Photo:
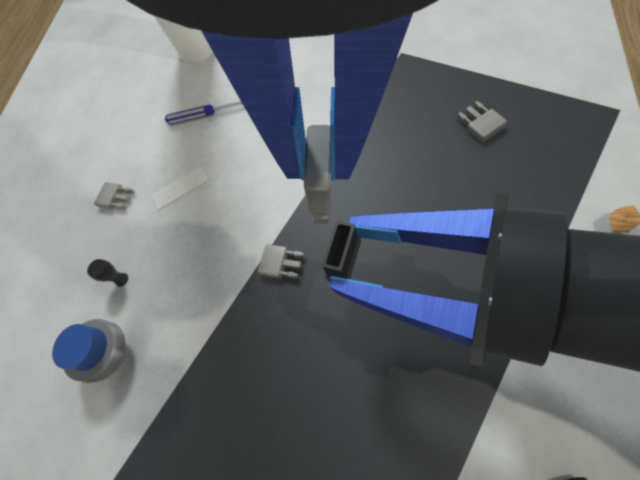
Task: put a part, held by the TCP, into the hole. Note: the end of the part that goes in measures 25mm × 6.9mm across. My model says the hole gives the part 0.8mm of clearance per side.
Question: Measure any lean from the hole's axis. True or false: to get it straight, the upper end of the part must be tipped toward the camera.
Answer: False
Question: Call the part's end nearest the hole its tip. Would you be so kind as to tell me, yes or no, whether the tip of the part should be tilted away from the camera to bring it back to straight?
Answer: No
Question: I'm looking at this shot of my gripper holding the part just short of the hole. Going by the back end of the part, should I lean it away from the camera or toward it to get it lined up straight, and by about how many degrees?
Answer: Away from the camera, 5°
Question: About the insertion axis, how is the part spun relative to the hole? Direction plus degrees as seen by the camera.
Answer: CCW 15°
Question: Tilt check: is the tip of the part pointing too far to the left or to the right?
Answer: left
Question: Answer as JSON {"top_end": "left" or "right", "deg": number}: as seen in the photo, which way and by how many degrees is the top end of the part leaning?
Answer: {"top_end": "right", "deg": 8}
